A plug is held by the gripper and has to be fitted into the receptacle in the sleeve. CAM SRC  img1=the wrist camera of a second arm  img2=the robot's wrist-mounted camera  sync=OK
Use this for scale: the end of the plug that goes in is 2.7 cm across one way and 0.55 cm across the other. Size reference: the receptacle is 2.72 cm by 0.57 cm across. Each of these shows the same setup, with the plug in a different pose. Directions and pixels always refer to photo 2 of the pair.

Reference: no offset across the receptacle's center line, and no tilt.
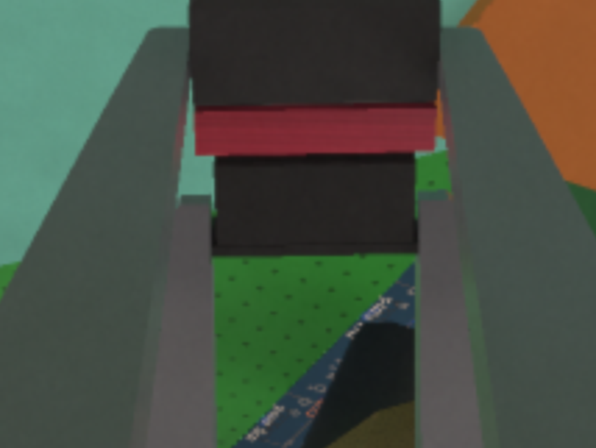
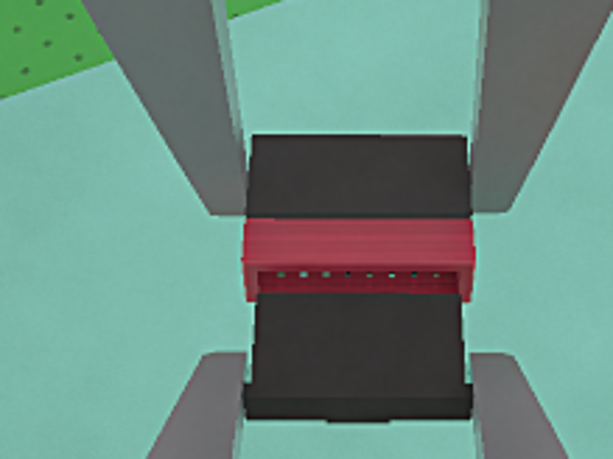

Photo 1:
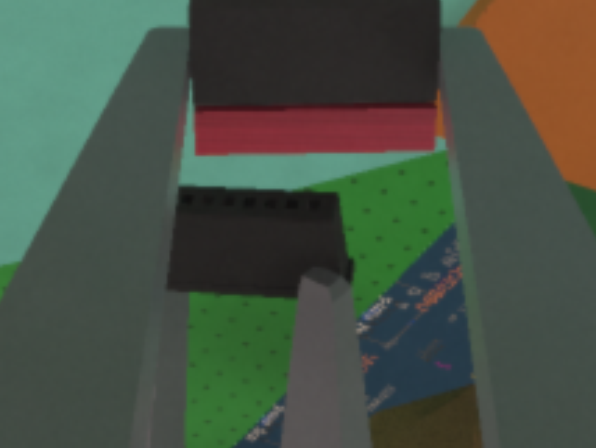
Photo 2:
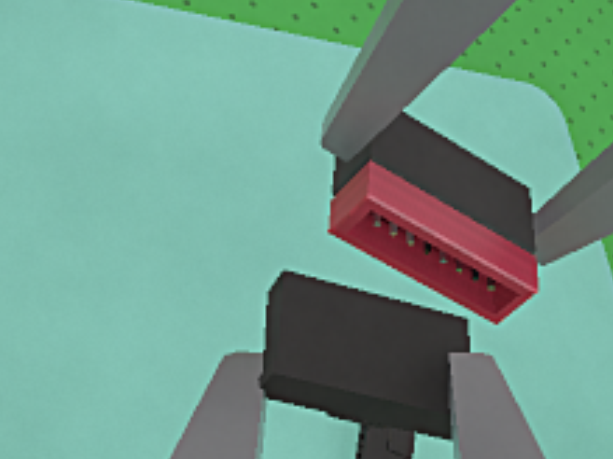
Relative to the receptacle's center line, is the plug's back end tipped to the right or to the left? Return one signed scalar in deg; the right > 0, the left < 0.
2
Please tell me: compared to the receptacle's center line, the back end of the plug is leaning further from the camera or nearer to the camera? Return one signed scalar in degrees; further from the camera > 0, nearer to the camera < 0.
8
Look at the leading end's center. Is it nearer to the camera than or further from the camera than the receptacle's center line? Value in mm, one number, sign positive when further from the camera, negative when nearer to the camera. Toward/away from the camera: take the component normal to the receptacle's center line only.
-5
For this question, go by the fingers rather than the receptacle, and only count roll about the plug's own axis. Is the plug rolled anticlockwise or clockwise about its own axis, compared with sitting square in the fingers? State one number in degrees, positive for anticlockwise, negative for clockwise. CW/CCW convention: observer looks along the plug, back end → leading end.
-24
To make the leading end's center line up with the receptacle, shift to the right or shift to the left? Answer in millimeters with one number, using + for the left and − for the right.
-9
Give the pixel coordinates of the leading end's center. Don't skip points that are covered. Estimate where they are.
[369, 303]
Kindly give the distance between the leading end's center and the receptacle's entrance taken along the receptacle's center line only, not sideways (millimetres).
13 mm

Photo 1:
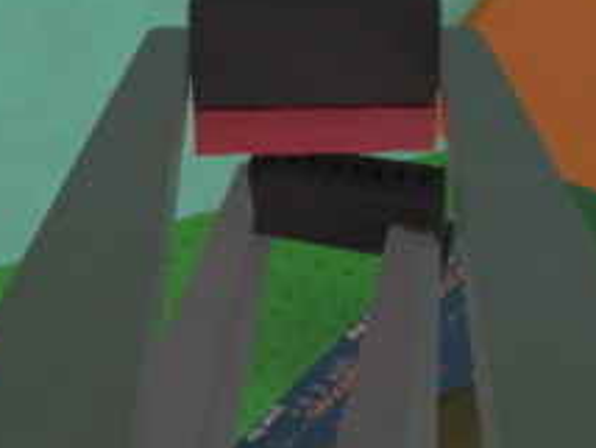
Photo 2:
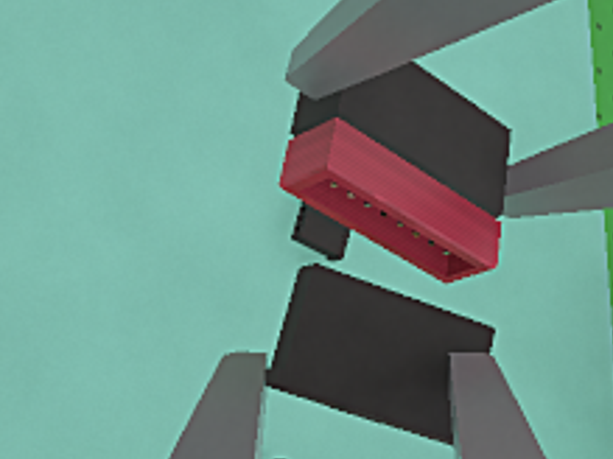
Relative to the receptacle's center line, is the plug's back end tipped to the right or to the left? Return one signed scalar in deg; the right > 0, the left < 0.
-6
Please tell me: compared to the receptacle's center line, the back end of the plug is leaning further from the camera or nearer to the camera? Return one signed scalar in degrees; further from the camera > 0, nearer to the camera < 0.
14
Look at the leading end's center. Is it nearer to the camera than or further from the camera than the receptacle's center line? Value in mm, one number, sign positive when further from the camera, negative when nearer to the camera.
4
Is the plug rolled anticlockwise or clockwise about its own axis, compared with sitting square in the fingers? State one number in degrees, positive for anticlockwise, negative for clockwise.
-25
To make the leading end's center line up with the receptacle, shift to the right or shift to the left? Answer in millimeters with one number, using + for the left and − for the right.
2
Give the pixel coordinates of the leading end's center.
[399, 297]
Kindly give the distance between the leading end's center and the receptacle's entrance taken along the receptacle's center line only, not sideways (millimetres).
8 mm

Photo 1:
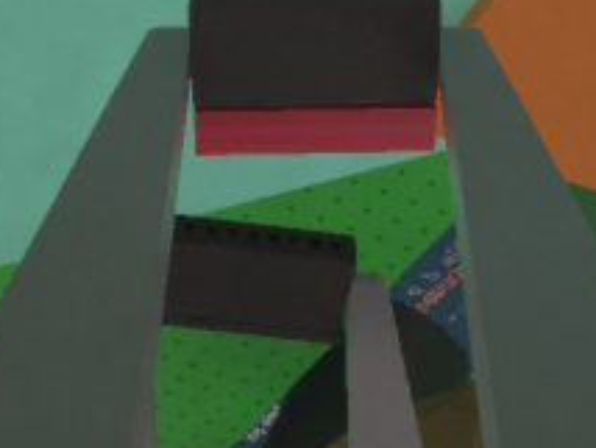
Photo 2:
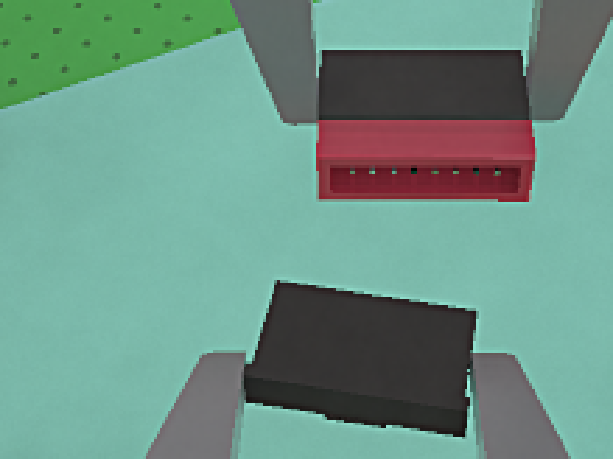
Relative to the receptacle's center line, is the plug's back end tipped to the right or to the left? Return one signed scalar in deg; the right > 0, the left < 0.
-10
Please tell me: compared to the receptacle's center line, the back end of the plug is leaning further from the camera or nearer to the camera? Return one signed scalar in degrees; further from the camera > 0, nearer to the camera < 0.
0
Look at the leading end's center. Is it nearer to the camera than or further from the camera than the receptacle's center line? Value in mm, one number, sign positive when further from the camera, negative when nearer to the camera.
2
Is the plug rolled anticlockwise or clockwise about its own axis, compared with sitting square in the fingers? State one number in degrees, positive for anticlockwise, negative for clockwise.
0
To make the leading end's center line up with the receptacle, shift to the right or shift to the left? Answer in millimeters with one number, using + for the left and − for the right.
-7
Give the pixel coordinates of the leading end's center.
[376, 306]
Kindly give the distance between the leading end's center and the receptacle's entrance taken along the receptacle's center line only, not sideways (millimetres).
21 mm

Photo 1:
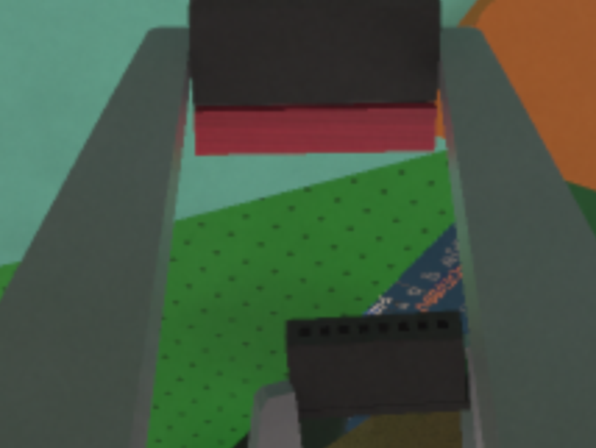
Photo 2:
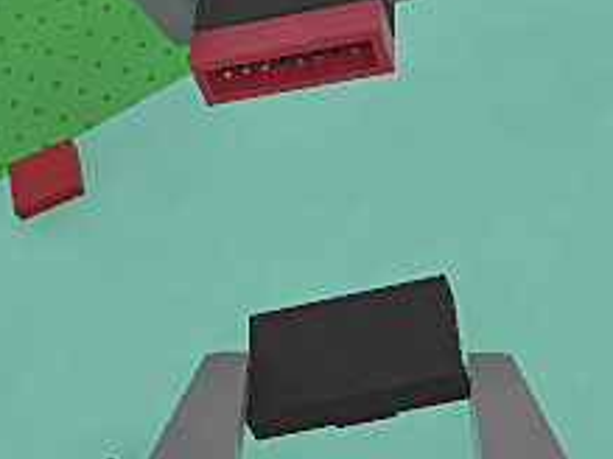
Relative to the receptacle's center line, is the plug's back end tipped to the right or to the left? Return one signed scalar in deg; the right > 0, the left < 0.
4
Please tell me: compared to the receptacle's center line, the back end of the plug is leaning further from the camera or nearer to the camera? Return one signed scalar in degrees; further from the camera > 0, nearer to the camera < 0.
1
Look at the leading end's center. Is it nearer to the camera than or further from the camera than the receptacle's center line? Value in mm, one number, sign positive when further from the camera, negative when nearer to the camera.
3
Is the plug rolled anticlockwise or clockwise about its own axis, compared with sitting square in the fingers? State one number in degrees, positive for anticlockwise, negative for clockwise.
16
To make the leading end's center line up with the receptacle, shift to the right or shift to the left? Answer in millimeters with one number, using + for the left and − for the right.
11
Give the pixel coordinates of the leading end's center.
[351, 305]
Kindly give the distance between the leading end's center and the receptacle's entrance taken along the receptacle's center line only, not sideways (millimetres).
43 mm

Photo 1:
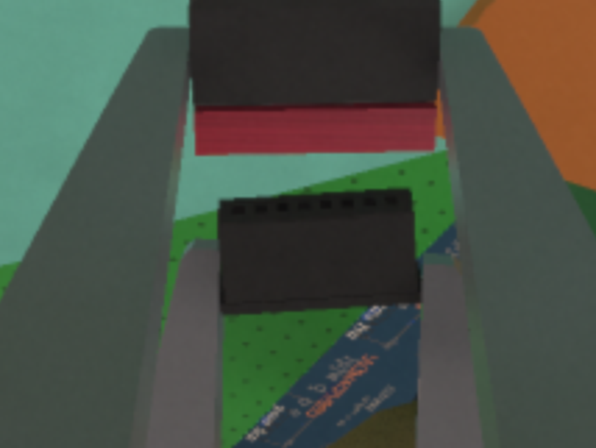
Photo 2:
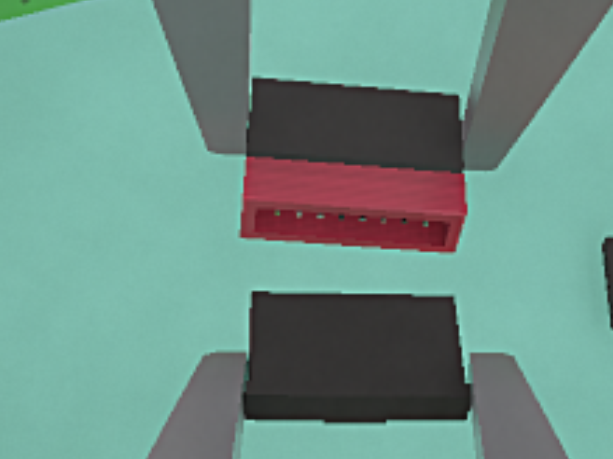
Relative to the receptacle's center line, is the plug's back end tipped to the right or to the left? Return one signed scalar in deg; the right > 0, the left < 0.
4
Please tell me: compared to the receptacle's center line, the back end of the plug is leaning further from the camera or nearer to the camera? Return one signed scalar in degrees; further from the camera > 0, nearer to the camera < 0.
-2
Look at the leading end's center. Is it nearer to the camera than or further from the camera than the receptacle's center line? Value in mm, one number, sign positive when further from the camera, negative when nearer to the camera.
0
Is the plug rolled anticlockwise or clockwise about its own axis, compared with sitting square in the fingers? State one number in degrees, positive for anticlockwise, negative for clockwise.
-6
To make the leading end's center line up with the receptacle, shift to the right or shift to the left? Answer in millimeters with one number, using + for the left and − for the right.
0
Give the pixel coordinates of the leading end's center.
[351, 304]
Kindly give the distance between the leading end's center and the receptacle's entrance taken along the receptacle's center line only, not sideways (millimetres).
13 mm
